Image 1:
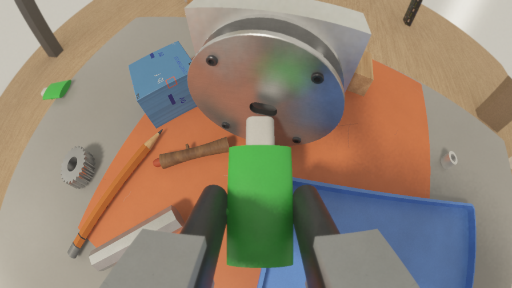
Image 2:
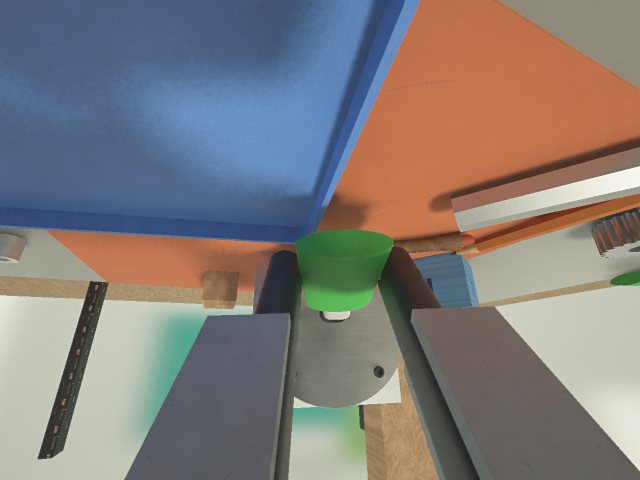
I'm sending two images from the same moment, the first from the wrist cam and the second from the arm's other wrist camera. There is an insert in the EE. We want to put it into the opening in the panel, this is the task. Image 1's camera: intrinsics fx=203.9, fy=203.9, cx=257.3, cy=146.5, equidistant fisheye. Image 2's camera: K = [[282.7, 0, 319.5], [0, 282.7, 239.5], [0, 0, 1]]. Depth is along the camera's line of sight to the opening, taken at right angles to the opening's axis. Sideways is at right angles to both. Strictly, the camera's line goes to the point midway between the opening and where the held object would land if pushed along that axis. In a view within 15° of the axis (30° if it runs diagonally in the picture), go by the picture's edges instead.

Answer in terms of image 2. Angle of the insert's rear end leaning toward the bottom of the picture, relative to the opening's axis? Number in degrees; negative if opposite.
-14
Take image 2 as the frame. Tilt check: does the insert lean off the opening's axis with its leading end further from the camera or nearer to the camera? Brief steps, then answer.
Leading end at (336, 311)
50 mm back along its center line: (340, 276)
If it were straight, that would be at (369, 294)
The difference has a component of 14.9 px nearer to the camera
At about 2.21 px/mm, that's 14.9 / 2.21 = 6.7 mm
Its rear end leans asin(6.7 / 50) = 8° that way, so its leading end points further from the camera
Answer: further
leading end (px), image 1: (260, 119)
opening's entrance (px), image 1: (263, 109)
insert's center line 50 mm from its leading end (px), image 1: (260, 211)
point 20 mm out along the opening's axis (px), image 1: (254, 138)
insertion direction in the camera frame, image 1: [0.23, -0.86, 0.45]
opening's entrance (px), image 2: (332, 312)
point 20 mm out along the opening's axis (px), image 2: (342, 307)
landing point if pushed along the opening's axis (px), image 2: (332, 313)
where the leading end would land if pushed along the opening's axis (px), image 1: (263, 109)
